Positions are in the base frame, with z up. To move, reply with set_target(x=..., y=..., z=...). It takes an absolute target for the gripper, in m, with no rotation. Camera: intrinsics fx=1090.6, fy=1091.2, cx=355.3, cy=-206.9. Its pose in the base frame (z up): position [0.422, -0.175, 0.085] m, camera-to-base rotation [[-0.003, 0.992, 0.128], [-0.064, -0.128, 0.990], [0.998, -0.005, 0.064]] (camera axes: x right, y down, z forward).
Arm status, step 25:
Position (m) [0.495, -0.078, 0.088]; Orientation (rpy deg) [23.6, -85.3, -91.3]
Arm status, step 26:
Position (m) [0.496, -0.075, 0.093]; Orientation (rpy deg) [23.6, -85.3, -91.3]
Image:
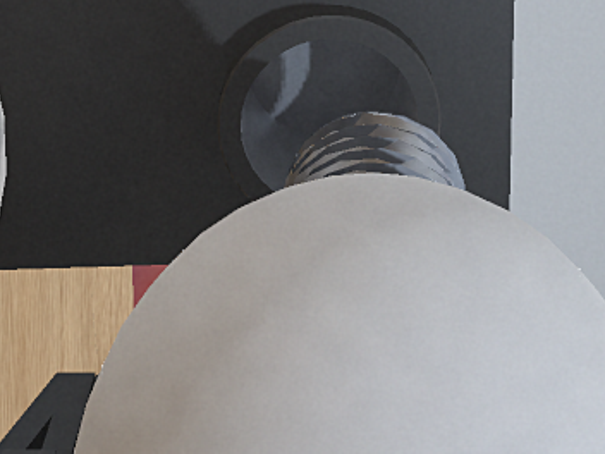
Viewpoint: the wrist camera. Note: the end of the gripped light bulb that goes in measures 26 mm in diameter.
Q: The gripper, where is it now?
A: [0.496, -0.075, 0.093]
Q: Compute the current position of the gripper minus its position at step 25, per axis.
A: [0.001, 0.003, 0.005]
